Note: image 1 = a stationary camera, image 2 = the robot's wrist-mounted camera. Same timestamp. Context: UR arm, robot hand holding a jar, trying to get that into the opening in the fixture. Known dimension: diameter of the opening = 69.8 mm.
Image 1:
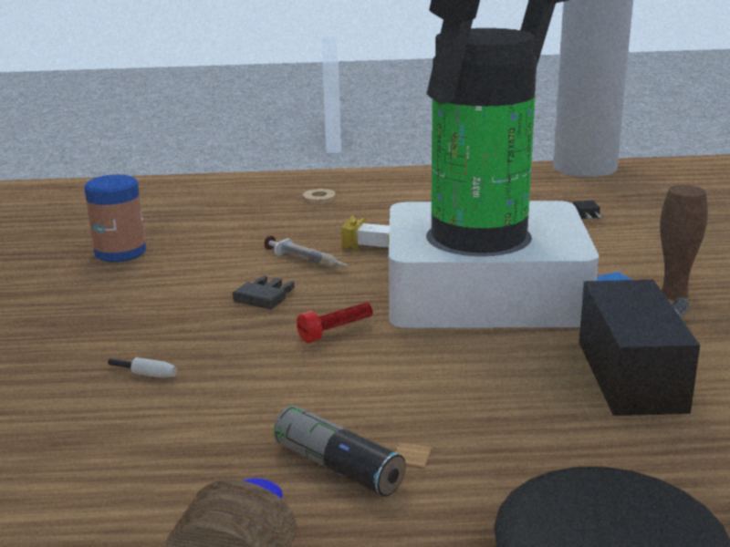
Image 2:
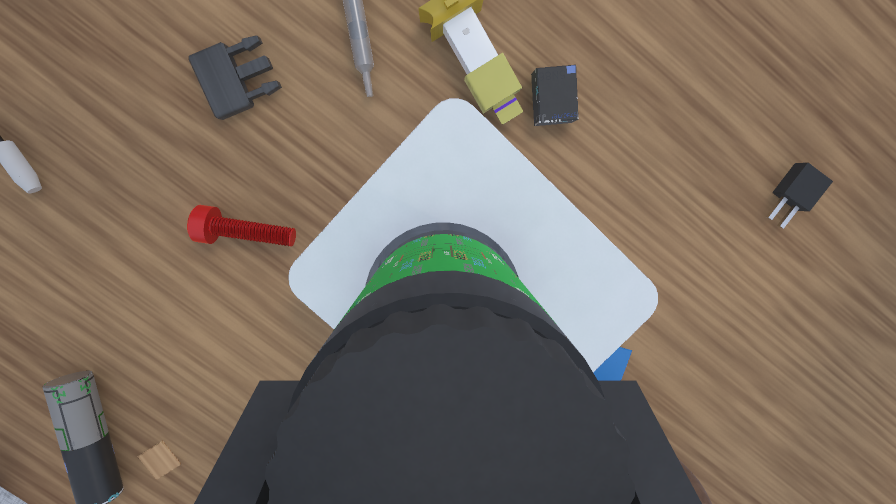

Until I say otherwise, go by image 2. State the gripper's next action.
It's lined up and straight, so guide it straight in.
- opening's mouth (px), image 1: (478, 236)
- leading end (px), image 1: (479, 235)
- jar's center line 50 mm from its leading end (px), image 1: (481, 163)
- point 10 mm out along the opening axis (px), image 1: (479, 222)
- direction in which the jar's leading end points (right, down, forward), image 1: [0.02, 0.91, 0.41]
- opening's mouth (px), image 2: (443, 301)
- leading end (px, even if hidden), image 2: (444, 301)
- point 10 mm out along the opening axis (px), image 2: (443, 307)
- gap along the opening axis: 0.2 mm
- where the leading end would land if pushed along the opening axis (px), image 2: (444, 301)
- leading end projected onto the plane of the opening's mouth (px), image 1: (479, 236)
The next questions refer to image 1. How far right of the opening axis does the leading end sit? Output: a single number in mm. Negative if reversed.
0.2
